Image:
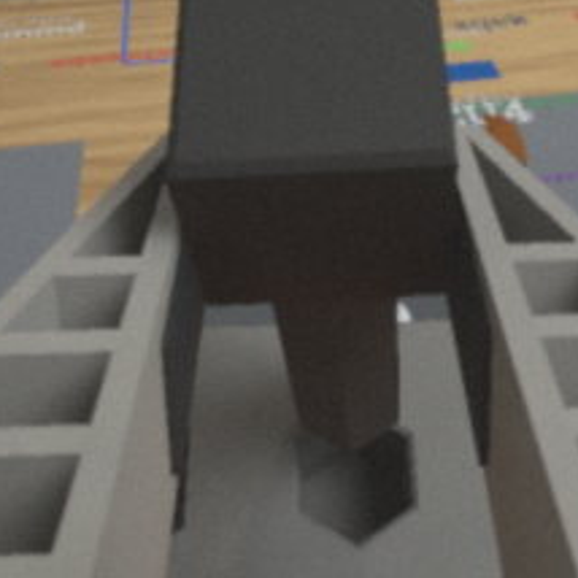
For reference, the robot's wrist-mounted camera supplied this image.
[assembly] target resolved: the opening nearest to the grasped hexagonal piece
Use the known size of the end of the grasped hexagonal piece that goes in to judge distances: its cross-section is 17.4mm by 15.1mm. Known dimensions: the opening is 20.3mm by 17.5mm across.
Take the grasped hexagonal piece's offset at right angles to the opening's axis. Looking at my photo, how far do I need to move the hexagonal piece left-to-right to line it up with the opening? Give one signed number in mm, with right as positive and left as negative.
+1 mm
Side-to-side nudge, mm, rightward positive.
1 mm
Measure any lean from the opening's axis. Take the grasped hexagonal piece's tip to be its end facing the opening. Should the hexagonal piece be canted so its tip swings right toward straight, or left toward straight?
Left
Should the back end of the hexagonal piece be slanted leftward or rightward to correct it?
It should be slanted rightward.
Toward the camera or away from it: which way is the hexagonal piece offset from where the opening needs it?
Away
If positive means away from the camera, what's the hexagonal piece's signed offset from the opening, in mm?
+8 mm
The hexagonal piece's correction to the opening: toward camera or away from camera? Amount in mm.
Toward camera, 8 mm.
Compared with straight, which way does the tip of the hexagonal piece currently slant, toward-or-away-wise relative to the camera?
Away from the camera
